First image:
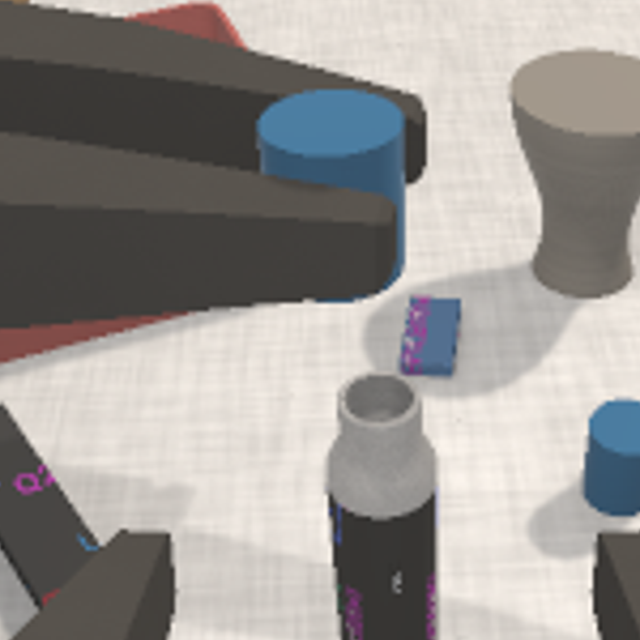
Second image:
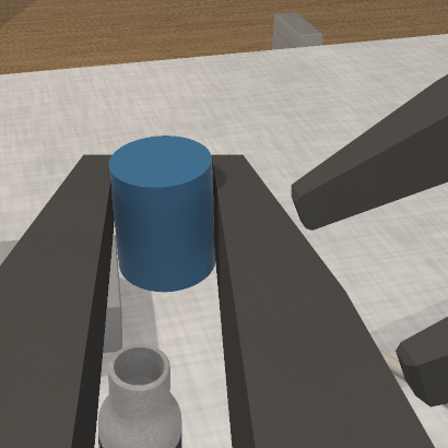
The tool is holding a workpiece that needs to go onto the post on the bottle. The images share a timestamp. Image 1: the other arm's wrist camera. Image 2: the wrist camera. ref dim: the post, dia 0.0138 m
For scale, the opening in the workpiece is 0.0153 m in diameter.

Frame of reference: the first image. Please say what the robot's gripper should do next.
Swing the workpiece's tail end 3.3 deg toward the viewer, pivoting on its leading end. Move the workpiece 5.4 mm to the right and 5.0 mm away from the viewer. Then push it straight on.

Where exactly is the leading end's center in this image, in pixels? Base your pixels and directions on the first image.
(336, 265)

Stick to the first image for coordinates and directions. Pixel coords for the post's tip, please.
(378, 397)

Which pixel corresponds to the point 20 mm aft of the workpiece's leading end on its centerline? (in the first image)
(331, 142)

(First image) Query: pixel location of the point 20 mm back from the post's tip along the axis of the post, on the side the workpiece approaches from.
(375, 302)

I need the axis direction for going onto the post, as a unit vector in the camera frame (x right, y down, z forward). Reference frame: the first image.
[0.03, 0.74, 0.68]

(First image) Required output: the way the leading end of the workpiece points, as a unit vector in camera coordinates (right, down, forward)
[0.01, 0.77, 0.63]

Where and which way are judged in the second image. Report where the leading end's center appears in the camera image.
(167, 261)

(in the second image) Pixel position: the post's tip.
(139, 365)

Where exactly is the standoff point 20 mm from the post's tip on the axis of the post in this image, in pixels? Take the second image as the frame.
(138, 292)

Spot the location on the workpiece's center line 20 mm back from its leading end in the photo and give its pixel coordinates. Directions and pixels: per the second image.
(161, 175)

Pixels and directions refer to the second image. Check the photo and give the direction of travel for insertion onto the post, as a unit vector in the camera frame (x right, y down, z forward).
[0.00, 0.92, 0.39]

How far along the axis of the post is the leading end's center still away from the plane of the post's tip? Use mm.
31.2 mm

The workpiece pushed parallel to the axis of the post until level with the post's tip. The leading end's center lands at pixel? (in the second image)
(167, 379)

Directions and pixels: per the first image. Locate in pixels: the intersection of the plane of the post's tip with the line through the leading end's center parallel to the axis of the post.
(346, 421)
